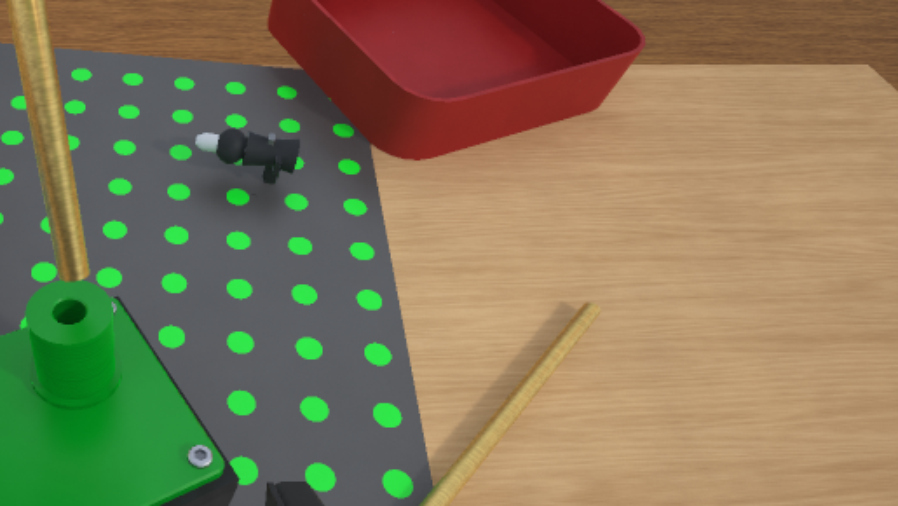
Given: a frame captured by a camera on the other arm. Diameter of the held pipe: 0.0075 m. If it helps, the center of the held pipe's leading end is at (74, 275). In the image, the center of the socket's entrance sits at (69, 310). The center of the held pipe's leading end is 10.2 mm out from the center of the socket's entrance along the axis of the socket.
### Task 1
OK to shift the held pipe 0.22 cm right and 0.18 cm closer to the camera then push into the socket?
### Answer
Not yet. That move goes the wrong way. Tilt the held pipe's tail end 4° right and 21° closer to the camera, pivoting on its tip. Move the held pipe 0.22 cm left and 0.18 cm closer to the camera. Then slide it straight in.
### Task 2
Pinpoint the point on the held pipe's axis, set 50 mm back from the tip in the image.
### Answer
(33, 42)
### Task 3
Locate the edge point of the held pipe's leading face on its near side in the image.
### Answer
(74, 281)
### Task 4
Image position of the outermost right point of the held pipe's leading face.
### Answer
(89, 272)
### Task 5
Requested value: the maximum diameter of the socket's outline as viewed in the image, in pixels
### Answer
34 px
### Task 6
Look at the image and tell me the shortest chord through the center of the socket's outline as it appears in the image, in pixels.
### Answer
25 px
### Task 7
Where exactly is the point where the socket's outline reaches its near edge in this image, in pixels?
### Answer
(70, 323)
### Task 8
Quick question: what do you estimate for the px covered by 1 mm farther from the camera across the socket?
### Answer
3.0
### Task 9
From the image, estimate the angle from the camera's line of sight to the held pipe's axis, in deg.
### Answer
67°
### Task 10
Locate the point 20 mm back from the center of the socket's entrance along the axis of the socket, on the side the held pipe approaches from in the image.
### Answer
(62, 250)
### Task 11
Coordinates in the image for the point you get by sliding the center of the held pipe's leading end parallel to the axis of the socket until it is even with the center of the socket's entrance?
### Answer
(77, 304)
